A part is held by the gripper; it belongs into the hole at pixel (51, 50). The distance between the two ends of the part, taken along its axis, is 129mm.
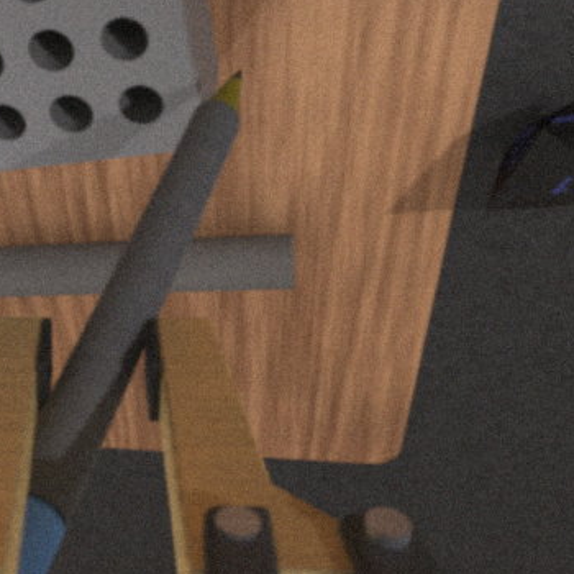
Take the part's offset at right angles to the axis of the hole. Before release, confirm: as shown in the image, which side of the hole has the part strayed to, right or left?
Right
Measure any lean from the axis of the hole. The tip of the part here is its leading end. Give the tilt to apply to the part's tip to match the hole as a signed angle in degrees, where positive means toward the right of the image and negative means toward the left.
-12°
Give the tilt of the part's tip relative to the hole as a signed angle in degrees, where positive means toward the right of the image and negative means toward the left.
+12°
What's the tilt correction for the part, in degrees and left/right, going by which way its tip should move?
12° left
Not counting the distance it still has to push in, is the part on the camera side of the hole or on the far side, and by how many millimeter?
On the camera side, 7 mm.
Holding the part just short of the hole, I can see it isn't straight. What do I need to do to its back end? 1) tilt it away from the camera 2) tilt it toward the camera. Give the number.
2
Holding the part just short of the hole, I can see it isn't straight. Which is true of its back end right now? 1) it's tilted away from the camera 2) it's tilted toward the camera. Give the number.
1
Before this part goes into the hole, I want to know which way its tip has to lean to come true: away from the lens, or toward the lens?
Away from the lens
